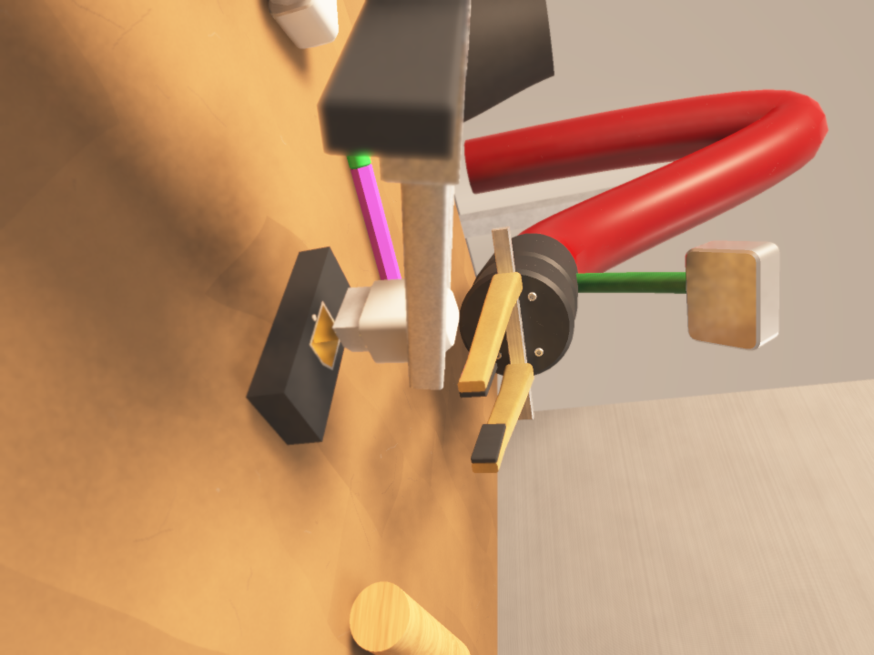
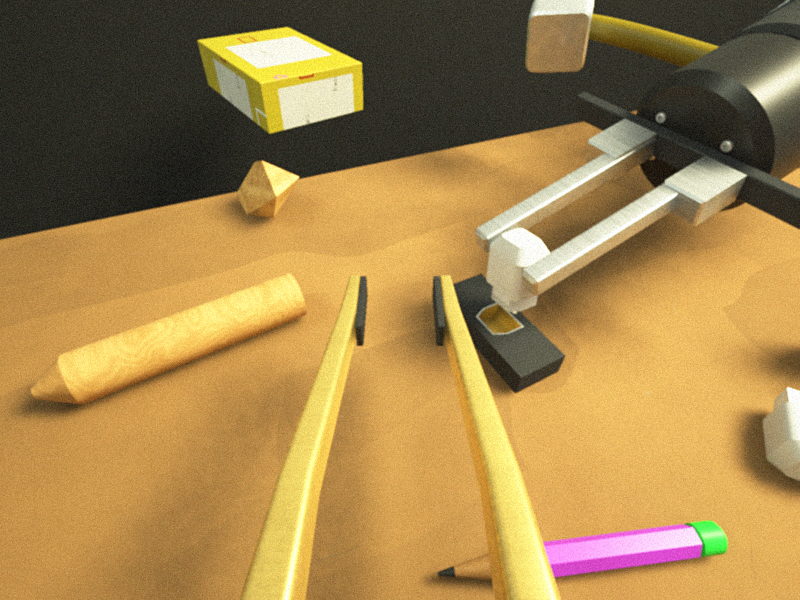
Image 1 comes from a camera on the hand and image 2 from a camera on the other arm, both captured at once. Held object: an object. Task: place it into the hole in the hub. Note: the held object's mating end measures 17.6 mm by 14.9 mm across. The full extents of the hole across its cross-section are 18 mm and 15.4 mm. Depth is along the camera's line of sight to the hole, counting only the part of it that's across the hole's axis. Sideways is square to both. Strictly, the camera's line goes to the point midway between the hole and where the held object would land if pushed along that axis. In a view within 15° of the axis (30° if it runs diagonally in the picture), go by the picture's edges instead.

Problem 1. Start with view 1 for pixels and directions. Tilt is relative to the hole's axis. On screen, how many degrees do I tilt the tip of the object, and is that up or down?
5°, down
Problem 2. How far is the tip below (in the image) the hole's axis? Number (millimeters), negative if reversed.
-4.2
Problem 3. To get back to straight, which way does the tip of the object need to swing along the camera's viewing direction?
Toward the camera
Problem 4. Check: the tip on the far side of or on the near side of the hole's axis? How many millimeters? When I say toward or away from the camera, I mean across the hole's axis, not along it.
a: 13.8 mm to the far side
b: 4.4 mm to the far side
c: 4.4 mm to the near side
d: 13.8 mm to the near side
c
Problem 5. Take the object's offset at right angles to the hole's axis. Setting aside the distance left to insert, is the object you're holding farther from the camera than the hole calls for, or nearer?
Nearer
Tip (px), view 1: [348, 323]
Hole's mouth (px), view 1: [326, 338]
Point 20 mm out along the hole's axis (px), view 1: [382, 331]
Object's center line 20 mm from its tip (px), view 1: [406, 320]
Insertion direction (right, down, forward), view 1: [-0.96, 0.13, 0.23]
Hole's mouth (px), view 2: [497, 319]
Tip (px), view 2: [511, 300]
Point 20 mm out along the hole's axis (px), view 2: [505, 290]
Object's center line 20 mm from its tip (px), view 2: [517, 266]
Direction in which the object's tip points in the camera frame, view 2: [0.03, 0.78, 0.63]
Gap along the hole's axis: 10.5 mm
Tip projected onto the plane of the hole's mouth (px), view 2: [507, 315]
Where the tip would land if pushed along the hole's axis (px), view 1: [319, 327]
